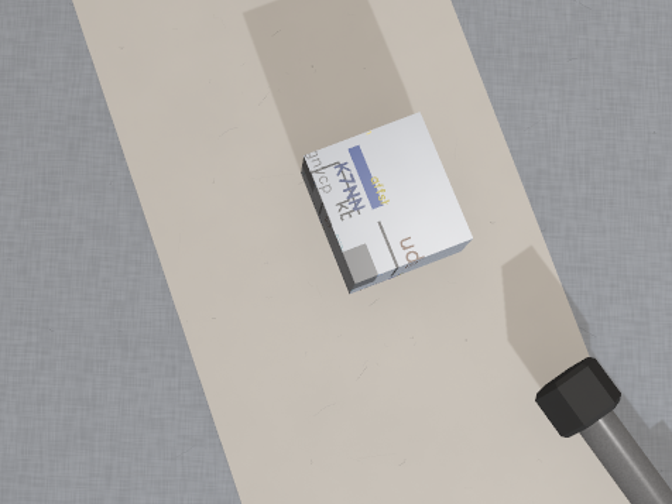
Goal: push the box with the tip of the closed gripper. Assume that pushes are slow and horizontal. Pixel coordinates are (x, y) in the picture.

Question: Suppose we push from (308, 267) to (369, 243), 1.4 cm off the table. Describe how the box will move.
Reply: It slides, and turns counterclockwise by about 15° (seen from above).
